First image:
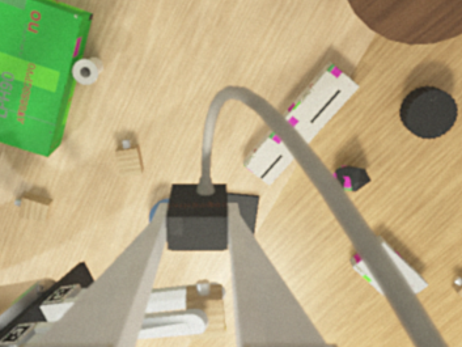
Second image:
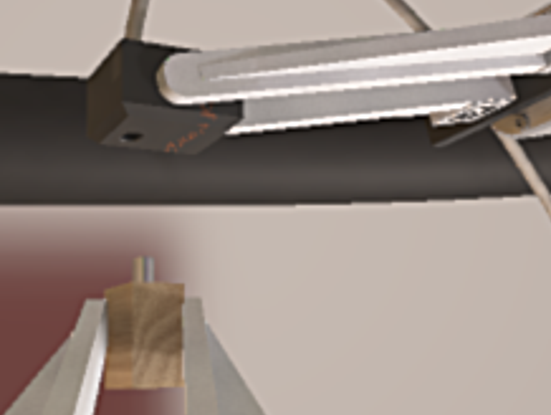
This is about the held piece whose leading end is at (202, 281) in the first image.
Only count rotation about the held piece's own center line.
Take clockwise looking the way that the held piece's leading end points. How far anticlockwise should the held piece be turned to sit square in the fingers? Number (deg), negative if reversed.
+24
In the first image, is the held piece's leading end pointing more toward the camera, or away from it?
Toward
